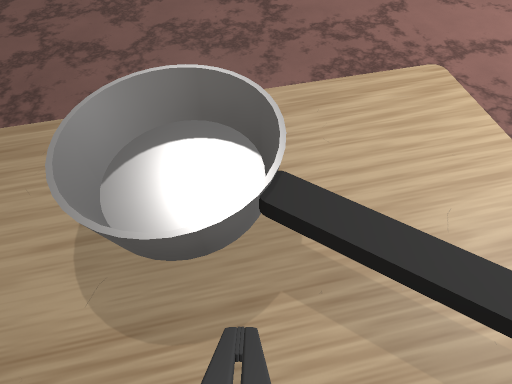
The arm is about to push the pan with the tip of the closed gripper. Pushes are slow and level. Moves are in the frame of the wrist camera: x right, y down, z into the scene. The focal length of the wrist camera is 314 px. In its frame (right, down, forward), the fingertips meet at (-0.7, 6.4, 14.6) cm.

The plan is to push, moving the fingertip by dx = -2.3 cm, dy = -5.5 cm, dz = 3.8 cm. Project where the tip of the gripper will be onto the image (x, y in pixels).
(204, 208)

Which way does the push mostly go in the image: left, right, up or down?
up

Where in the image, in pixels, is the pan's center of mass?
(193, 171)

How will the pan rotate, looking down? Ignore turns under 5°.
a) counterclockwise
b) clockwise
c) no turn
c

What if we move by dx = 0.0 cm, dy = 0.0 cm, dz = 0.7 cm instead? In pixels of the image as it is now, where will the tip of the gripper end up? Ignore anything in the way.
(241, 324)
